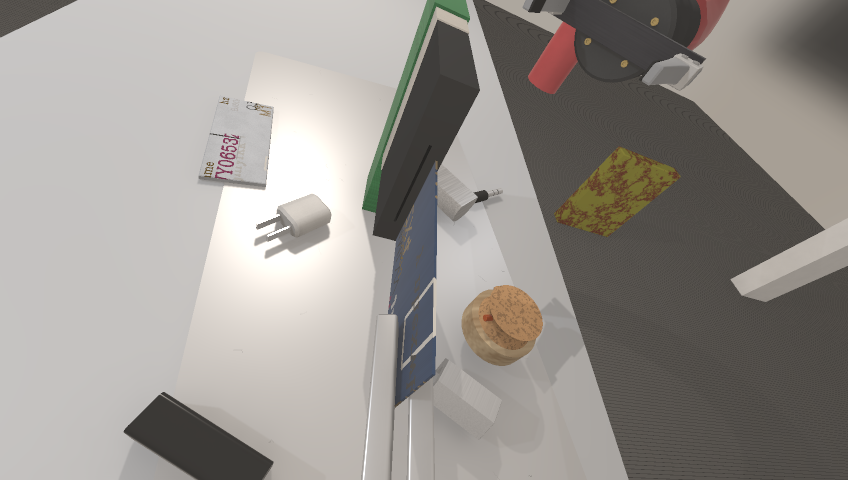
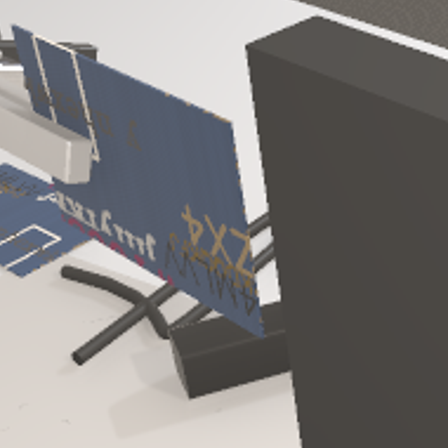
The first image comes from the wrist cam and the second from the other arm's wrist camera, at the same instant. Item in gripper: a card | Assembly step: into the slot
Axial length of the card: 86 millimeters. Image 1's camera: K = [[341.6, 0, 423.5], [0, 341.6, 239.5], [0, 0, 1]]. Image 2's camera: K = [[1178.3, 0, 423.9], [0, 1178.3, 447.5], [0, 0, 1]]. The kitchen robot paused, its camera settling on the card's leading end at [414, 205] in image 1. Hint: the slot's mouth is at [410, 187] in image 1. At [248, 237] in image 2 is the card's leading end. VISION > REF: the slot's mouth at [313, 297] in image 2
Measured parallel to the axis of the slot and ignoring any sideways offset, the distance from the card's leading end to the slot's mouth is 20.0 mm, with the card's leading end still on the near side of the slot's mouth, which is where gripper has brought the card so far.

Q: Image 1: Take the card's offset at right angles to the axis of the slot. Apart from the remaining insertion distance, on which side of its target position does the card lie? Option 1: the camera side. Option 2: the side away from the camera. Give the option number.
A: 1
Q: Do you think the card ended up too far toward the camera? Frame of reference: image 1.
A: Yes
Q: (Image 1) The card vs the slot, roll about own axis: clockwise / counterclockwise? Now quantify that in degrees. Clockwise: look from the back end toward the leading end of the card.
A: 0°
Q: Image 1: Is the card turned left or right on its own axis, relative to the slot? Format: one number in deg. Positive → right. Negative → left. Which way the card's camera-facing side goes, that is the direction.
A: 0
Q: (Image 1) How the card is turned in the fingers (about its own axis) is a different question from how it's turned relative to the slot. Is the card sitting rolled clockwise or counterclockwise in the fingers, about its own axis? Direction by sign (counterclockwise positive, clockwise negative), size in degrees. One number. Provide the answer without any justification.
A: -20
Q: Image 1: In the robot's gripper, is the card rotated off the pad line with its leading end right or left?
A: right
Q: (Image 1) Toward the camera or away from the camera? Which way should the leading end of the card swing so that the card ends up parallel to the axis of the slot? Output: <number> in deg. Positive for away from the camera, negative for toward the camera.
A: 0
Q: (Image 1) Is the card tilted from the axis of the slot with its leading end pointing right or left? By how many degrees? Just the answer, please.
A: 1° right
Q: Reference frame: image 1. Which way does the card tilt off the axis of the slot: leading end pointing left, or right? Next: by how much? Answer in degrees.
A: 1° right
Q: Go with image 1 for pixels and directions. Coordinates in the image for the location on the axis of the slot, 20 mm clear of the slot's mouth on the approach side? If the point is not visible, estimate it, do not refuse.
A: [409, 215]
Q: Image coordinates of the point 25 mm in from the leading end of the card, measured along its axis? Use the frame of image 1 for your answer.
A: [411, 246]
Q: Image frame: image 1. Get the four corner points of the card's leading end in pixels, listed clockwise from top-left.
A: [434, 162], [436, 163], [398, 238], [396, 237]
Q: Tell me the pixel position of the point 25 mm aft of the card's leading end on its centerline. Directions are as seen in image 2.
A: [180, 201]
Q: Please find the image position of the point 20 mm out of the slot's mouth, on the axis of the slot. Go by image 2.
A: [252, 265]
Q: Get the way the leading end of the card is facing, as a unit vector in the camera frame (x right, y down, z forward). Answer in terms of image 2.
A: [0.72, 0.43, -0.55]
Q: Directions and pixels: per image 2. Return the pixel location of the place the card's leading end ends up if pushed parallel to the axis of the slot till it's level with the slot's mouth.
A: [310, 269]
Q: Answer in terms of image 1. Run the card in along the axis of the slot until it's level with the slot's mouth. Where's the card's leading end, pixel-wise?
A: [415, 177]
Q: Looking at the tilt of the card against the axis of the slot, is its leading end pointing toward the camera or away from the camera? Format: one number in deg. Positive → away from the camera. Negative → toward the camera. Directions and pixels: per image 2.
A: -1
